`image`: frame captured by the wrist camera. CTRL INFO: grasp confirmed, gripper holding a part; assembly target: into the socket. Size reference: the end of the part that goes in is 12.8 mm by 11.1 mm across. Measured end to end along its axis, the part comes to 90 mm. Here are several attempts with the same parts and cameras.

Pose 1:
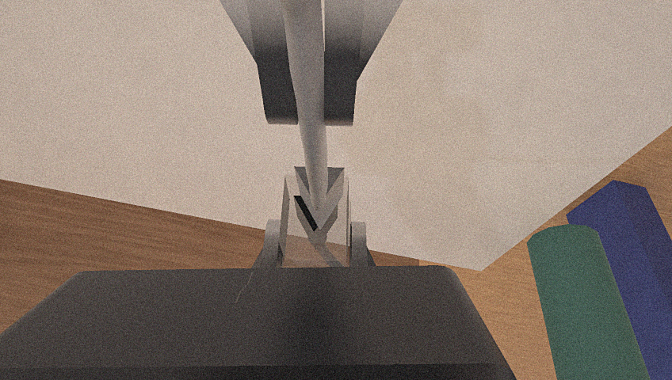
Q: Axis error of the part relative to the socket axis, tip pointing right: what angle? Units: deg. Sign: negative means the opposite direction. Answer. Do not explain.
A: 1.0
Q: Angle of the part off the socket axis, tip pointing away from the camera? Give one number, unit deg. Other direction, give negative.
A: 5.4
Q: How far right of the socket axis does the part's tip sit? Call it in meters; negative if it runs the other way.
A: 0.0018
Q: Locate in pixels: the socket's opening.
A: (315, 207)
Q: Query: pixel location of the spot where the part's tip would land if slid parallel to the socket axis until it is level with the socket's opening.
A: (321, 214)
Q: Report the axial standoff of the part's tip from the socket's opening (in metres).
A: 0.0053 m

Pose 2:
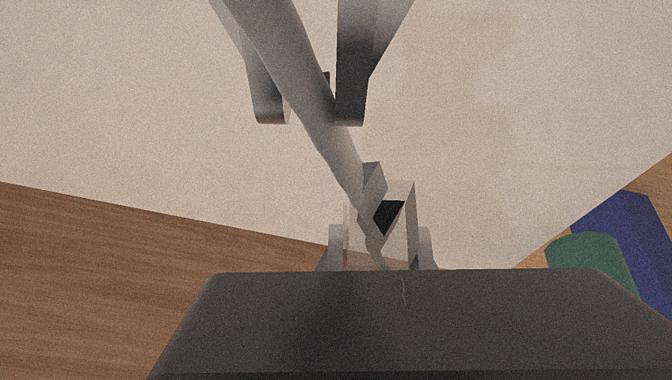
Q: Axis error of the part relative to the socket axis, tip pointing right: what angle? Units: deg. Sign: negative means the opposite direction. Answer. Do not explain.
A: 12.4
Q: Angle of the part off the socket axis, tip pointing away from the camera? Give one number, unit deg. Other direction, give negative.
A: 11.3
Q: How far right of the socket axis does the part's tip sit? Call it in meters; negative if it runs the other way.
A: -0.0052
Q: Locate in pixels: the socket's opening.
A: (383, 211)
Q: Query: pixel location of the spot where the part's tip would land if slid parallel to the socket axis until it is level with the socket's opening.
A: (365, 211)
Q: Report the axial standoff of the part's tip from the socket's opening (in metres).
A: 0.0060 m

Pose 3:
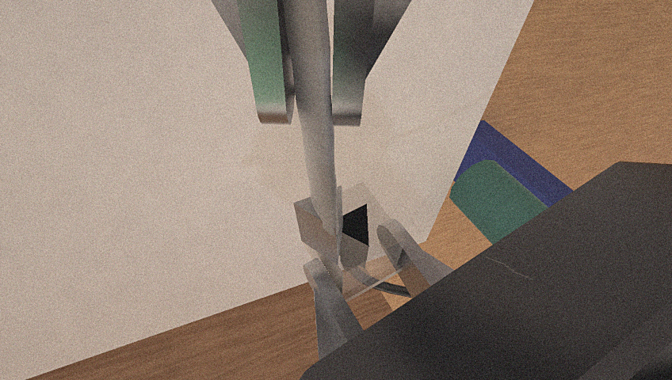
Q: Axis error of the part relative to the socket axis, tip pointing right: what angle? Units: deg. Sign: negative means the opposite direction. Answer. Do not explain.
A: 2.5
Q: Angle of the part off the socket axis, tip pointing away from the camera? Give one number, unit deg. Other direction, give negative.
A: -2.8
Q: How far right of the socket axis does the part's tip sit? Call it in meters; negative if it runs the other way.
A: -0.0073
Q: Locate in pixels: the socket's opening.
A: (353, 224)
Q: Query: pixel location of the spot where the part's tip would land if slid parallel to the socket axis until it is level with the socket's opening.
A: (327, 244)
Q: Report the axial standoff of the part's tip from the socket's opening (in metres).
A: 0.0005 m

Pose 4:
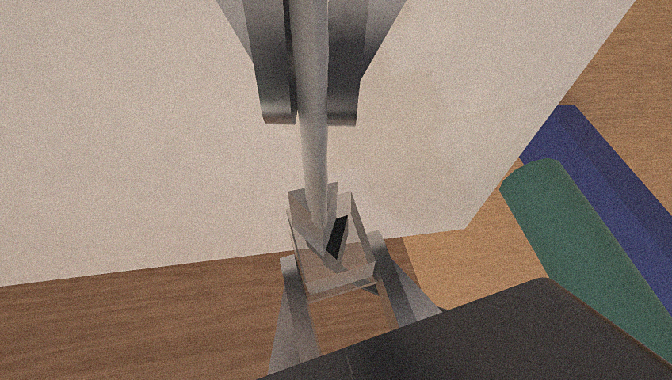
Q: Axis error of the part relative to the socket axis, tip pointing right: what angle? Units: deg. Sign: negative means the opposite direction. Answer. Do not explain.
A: -3.8
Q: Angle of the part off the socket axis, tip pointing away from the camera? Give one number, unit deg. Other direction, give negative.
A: -5.3
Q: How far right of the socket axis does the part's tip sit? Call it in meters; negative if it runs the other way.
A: -0.0033
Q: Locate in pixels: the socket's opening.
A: (328, 233)
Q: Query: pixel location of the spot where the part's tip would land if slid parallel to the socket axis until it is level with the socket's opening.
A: (318, 236)
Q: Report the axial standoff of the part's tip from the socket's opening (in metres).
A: 0.0020 m

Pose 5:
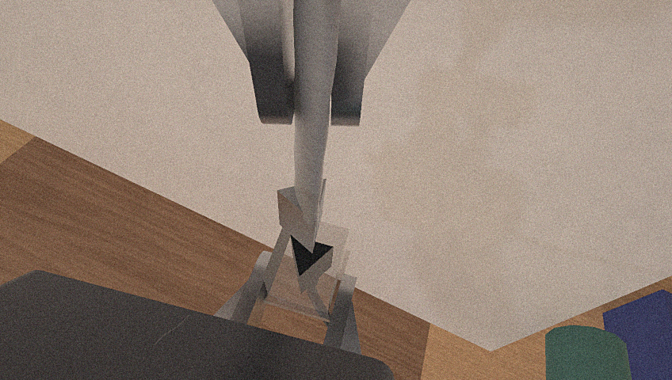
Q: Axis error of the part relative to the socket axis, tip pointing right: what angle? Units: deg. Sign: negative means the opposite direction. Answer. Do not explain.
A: -2.3
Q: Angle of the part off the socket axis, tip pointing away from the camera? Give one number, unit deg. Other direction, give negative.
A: 0.9
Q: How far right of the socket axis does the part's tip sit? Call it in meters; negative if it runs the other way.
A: -0.0007
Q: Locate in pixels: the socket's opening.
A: (307, 252)
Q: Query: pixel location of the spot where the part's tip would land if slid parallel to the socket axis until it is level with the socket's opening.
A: (305, 246)
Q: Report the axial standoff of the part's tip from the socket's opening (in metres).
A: 0.0106 m

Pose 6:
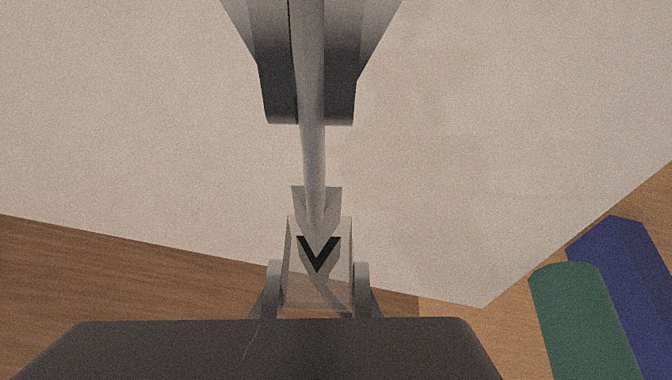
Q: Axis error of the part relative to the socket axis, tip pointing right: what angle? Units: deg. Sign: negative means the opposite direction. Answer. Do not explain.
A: 0.0
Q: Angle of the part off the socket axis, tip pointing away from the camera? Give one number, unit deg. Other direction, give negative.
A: 0.0
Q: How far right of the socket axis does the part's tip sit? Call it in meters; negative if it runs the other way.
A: 0.0000
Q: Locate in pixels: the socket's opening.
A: (318, 248)
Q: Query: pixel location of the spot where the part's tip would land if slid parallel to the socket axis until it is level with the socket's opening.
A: (318, 248)
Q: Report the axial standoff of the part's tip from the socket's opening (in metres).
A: 0.0094 m

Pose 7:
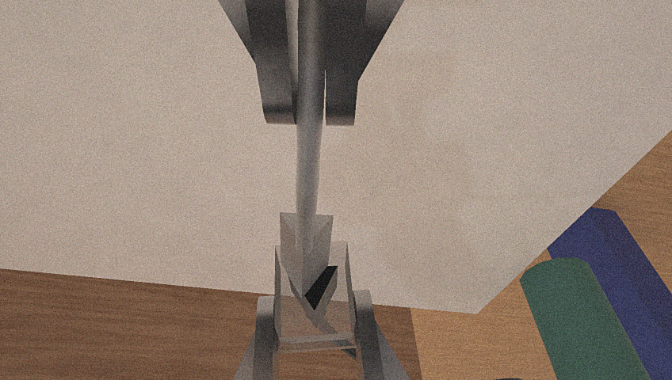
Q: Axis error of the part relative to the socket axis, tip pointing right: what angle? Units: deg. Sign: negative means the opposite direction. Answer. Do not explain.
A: -5.4
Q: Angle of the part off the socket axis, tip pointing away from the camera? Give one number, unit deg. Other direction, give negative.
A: -13.1
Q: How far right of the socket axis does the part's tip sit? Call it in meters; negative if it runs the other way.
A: -0.0024
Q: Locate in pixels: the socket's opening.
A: (313, 281)
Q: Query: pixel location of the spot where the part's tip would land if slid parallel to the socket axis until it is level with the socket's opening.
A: (304, 280)
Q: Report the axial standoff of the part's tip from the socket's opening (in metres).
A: 0.0031 m

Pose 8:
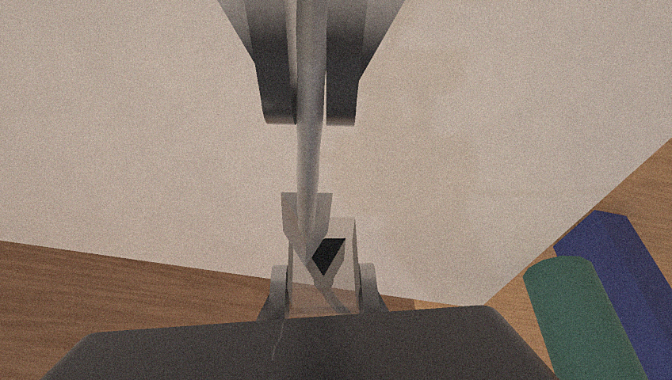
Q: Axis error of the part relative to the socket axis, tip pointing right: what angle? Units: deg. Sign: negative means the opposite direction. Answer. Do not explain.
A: -3.6
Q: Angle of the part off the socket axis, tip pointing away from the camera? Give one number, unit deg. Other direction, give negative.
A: -2.0
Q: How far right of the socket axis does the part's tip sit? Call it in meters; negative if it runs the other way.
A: -0.0050
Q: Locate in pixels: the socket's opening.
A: (323, 250)
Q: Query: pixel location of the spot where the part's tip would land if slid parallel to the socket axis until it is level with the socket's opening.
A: (306, 255)
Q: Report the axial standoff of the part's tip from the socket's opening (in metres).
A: 0.0078 m
